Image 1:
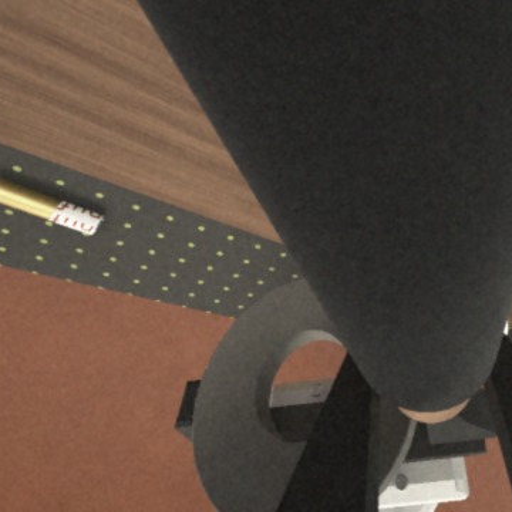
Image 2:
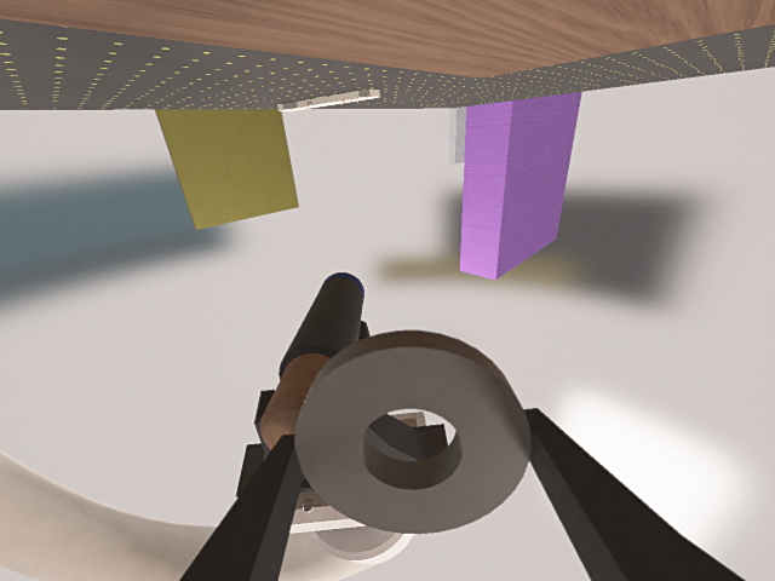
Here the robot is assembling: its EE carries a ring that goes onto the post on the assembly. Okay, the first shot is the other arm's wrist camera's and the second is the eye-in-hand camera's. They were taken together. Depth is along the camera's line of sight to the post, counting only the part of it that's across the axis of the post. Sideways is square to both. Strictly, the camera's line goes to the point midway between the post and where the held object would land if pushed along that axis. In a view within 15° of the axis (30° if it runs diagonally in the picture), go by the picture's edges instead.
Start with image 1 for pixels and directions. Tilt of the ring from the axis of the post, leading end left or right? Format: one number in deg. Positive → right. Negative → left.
-4
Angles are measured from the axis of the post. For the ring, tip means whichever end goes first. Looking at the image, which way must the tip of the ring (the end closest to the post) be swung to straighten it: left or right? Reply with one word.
right
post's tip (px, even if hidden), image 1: x=429, y=370
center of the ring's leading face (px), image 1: x=303, y=381
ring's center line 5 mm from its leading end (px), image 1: x=309, y=385
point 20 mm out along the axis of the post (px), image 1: x=431, y=390
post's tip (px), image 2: x=296, y=435
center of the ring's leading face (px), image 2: x=409, y=425
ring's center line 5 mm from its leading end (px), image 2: x=410, y=439
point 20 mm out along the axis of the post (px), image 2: x=275, y=503
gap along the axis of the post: 0.002 m
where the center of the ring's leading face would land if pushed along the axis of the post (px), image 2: x=409, y=419
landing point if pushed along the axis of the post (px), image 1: x=301, y=379
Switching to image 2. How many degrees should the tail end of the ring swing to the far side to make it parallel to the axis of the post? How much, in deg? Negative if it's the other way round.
1
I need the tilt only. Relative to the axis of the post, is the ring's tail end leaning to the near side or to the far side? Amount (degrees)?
1 degree to the near side
